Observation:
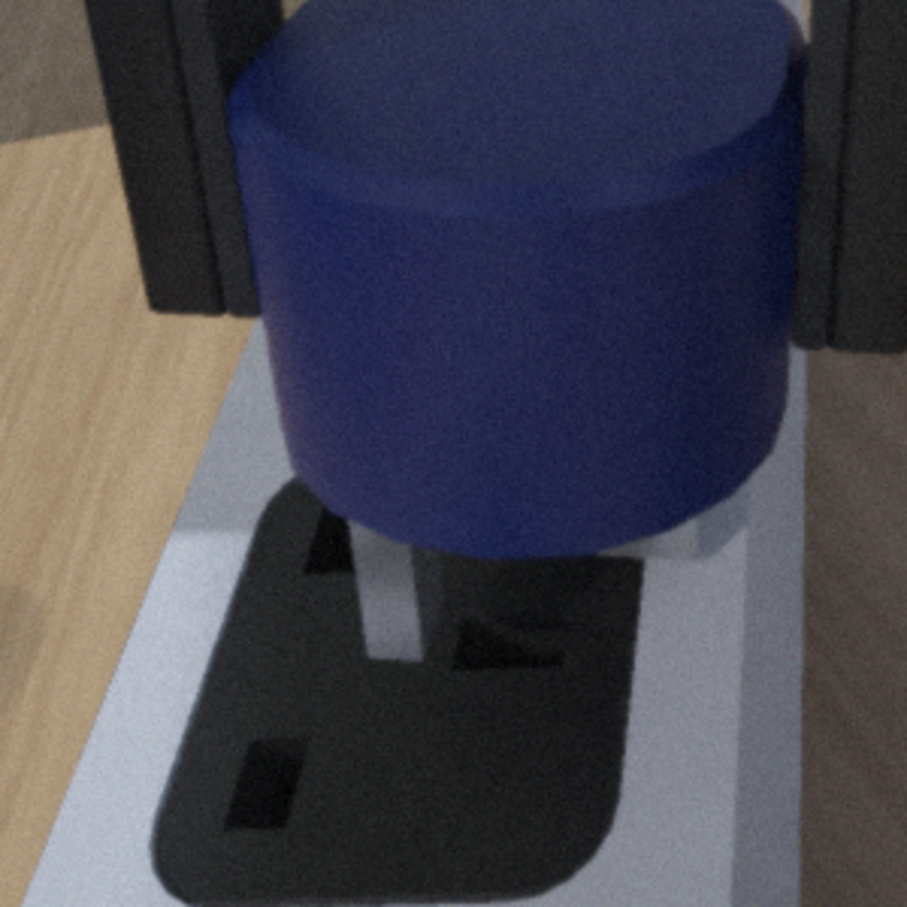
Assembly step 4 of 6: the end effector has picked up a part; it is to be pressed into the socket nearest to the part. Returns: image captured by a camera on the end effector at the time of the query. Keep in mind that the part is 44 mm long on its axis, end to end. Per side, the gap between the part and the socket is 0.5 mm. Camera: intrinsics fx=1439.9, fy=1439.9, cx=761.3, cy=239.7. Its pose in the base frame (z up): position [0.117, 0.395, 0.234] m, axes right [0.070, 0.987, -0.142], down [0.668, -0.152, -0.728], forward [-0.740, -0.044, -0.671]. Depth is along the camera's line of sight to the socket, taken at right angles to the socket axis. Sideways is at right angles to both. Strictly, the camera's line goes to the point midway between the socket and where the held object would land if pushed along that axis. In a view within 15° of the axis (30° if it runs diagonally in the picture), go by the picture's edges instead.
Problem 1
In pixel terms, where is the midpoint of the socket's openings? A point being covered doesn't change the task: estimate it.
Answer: (419, 645)
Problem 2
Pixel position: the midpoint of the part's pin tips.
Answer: (557, 539)
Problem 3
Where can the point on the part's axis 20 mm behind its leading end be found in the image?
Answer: (548, 336)
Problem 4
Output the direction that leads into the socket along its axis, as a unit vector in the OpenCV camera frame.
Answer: [0.14, 0.73, 0.67]
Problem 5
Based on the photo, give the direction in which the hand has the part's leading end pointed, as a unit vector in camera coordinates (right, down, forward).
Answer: [-0.04, 0.86, 0.51]
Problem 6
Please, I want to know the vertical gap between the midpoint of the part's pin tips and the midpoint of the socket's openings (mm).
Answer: 2
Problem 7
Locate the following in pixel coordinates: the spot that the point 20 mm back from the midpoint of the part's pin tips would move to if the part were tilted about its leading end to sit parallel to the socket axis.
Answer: (491, 376)
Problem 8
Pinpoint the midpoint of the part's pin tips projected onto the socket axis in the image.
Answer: (410, 629)
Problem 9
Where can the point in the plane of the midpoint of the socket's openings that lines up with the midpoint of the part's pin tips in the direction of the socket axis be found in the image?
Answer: (563, 556)
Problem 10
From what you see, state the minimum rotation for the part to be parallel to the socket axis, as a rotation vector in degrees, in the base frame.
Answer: [11, 12, 0]
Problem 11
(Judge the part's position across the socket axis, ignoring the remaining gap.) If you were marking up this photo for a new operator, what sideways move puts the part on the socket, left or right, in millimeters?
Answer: Left, 13 mm
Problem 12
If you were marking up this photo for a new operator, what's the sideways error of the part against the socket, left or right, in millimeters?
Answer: Right, 13 mm
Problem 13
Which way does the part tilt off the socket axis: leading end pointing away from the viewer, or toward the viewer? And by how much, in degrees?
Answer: 6.0 degrees toward
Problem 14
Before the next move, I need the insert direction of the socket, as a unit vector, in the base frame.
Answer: [0.00, 0.00, -1.00]
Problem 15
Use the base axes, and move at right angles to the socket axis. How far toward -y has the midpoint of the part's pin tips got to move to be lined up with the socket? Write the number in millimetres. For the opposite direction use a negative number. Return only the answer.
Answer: 11
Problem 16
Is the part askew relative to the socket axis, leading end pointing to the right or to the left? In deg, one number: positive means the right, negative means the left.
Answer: -14.8
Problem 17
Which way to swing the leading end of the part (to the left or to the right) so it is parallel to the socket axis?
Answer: Right
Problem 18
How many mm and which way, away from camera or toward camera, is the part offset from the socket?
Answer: 1 mm away from the camera.
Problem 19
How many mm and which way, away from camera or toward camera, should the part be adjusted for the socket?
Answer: 1 mm toward the camera.
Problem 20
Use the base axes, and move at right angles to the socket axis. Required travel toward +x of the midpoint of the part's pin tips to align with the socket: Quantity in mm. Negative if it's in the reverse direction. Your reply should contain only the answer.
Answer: 7
